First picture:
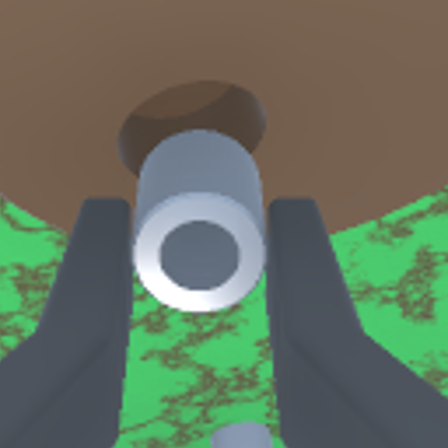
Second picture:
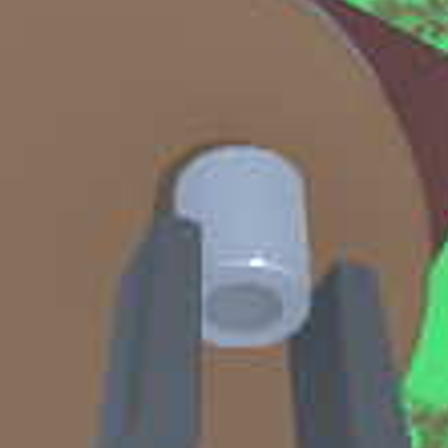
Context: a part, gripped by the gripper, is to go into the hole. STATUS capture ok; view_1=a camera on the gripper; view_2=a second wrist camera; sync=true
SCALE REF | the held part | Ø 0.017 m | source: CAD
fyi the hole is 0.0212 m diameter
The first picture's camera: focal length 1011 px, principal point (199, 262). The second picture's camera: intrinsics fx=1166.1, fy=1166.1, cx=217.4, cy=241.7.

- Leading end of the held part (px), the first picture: (199, 186)
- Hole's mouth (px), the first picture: (192, 136)
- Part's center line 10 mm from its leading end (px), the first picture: (199, 219)
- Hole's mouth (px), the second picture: (227, 212)
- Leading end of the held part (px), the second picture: (239, 192)
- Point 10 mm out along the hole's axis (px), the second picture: (225, 235)
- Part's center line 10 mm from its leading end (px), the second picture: (240, 248)
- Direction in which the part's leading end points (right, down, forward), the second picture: [-0.01, -0.74, 0.67]
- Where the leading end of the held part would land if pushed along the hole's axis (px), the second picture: (239, 181)
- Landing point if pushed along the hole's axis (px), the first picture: (191, 158)
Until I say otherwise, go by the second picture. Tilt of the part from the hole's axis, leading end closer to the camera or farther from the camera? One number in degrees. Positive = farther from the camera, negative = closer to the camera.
-29
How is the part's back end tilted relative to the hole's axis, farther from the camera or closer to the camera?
Farther
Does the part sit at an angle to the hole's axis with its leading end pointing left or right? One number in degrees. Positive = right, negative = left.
-3
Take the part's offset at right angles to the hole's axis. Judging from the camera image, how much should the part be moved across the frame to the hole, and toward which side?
2 mm toward the left
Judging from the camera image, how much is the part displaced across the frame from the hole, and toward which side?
2 mm toward the right
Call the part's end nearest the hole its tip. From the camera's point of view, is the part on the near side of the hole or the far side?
The near side.
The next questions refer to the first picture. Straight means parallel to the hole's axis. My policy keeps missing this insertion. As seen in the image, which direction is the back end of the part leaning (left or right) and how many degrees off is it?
Left, 6 degrees
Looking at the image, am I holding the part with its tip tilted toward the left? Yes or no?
No
